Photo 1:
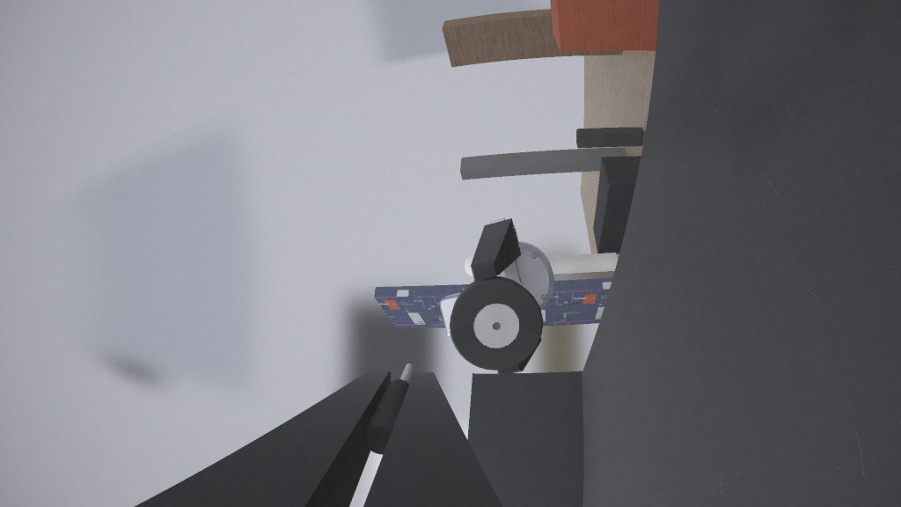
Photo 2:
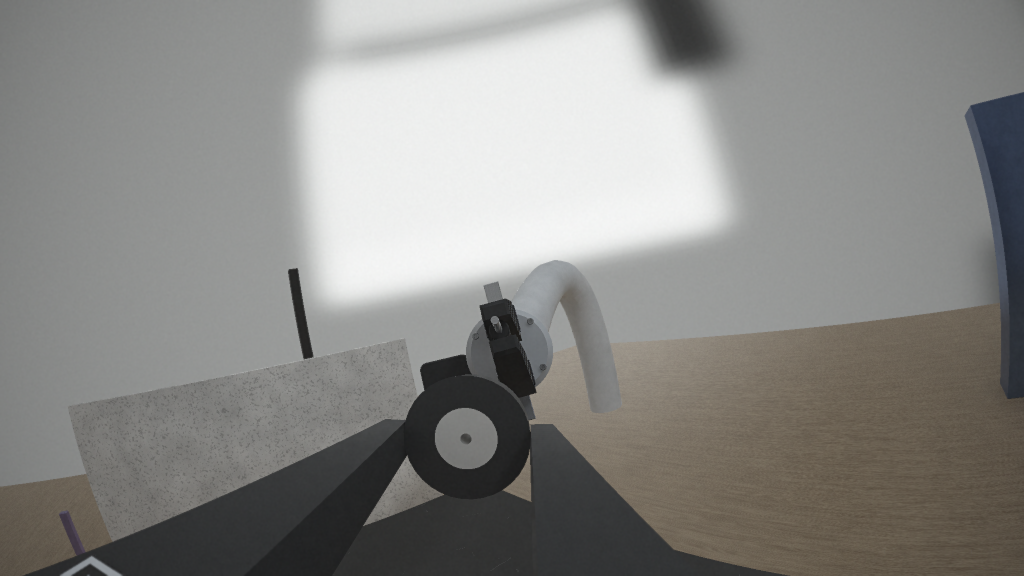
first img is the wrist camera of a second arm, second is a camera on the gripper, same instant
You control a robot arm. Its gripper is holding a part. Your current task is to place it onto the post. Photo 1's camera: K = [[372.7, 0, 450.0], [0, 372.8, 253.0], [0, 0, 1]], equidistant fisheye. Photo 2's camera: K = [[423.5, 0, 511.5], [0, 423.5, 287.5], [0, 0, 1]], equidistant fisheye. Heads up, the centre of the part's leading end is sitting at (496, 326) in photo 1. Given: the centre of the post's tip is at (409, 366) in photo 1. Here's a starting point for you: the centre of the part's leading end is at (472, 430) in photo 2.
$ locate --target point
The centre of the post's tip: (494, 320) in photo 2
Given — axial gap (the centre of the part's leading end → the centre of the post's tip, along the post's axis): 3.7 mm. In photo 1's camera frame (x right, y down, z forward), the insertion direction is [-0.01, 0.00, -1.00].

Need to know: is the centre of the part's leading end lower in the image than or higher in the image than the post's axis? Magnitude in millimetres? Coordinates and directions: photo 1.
higher, 17.1 mm

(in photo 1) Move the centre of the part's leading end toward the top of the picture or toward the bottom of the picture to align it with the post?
down

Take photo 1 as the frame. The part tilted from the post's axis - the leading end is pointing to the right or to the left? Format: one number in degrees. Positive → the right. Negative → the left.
-3

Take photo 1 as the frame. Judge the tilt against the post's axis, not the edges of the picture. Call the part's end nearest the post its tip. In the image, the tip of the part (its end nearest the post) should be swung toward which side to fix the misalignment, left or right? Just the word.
right
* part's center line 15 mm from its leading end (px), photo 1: (494, 319)
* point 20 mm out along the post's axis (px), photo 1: (413, 354)
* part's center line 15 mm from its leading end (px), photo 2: (466, 437)
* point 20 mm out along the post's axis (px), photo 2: (490, 310)
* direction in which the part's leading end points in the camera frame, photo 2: [0.03, 0.18, 0.98]
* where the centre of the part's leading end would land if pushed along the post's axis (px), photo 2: (473, 429)
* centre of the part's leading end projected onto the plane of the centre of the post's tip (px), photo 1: (497, 327)

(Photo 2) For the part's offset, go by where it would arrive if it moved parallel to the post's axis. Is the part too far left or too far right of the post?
left

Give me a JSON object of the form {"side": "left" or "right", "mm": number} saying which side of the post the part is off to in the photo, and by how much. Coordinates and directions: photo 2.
{"side": "left", "mm": 7.5}
